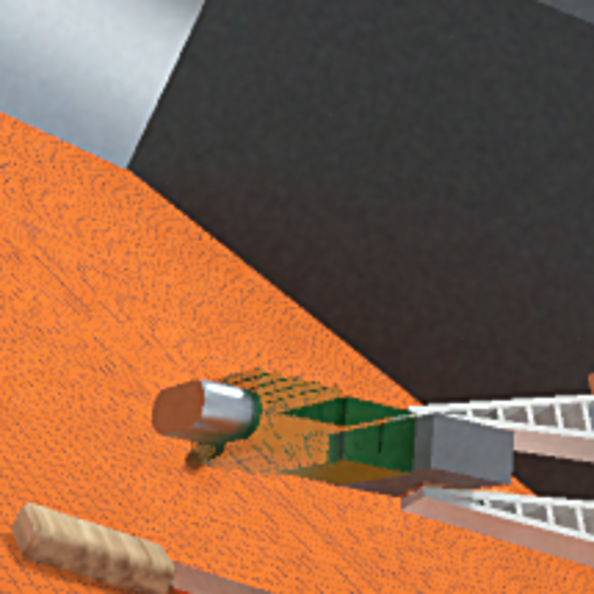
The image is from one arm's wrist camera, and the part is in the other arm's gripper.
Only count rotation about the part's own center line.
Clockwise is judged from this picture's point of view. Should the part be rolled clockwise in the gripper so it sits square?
no

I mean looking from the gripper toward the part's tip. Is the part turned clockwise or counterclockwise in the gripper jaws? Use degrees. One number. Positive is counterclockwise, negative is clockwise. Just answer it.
17

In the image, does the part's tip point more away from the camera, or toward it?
toward
